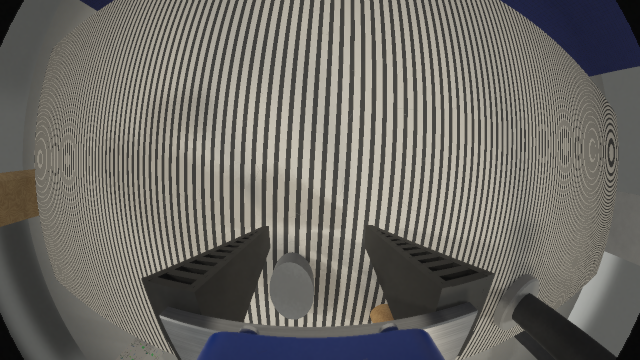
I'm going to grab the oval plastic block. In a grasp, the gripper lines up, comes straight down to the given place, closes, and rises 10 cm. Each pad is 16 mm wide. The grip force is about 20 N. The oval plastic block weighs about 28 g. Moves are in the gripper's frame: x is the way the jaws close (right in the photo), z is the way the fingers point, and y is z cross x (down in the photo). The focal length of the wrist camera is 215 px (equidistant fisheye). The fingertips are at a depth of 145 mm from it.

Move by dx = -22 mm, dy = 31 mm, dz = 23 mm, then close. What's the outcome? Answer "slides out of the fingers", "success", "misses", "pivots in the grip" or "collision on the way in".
success

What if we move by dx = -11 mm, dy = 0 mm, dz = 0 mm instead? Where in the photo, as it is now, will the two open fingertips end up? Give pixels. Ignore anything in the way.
[255, 236] and [350, 236]

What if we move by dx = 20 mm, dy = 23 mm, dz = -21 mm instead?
[297, 281] and [399, 275]

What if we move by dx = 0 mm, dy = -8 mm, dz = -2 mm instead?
[268, 227] and [366, 225]
